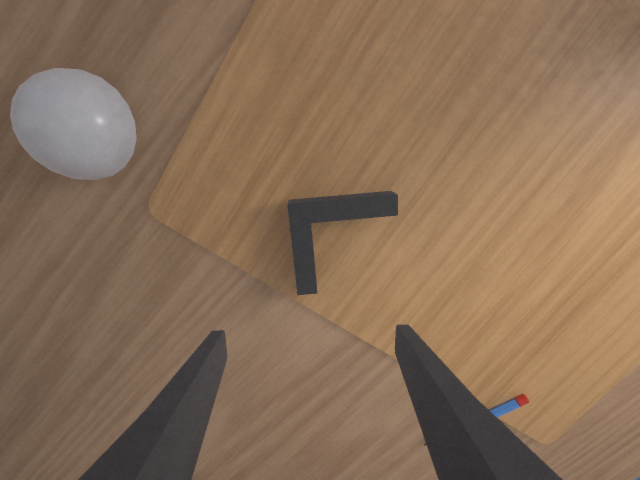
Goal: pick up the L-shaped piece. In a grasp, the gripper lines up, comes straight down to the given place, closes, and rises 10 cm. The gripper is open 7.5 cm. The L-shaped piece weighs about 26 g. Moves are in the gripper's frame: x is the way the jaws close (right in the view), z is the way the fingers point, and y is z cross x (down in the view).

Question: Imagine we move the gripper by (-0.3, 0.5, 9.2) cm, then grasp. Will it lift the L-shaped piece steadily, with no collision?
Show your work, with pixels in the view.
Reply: Open fingertips: (253, 273) and (357, 270)
Their height above the table: 0.7 cm
Way in: clear.
The fingers overlap it by 1.0 cm from their tips.
Width at the pads: 1.4 cm
Once gripped, the pads press on it head-on.
Weight: about 26 g
Center of mass: (325, 228), 3.6 cm horizontally from the middle of where it's gripped
The pads can hold that.
Answer: Yes.
